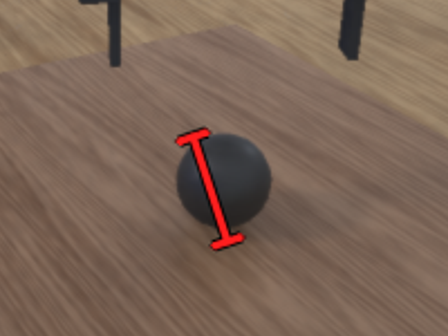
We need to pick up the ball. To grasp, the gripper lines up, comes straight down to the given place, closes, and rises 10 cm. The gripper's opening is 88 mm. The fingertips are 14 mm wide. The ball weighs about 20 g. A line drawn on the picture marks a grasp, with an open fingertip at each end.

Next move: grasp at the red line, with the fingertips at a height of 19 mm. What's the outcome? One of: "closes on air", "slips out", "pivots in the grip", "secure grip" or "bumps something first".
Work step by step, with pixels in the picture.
Open fingertips: (193, 136) and (227, 241)
Way in: clear.
The fingers overlap it by 21 mm from their tips.
Width at the pads: 39 mm
Once gripped, the pads press on it head-on.
Weight: about 20 g
Center of mass: (223, 180), 6 mm horizontally from the middle of where it's gripped
The pads can hold that.
Answer: secure grip
